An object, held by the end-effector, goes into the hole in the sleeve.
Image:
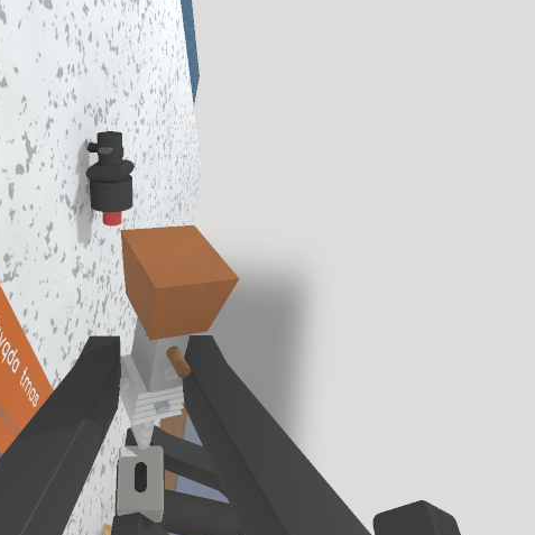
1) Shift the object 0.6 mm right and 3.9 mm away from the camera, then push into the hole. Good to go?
Not yet. Tilt the object's rear end 7° left and 17° towards the camera, pivoting on its tip. Twist it 20° clockwise, as seen from its rear end. Then make that move, and push it straight in.

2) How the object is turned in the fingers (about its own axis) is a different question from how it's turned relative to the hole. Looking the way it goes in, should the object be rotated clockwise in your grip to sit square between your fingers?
Yes

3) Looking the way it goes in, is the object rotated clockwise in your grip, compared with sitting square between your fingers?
No

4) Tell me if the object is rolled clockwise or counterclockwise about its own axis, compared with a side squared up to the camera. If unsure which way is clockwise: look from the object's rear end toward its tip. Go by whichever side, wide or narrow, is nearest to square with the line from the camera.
counterclockwise

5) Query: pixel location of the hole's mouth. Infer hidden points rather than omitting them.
(140, 477)

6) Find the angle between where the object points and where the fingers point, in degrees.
75

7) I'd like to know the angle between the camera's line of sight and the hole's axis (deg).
16

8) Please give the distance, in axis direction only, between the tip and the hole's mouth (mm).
57.5

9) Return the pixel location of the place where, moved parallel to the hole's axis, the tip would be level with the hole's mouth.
(139, 487)

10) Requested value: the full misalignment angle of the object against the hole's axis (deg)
18
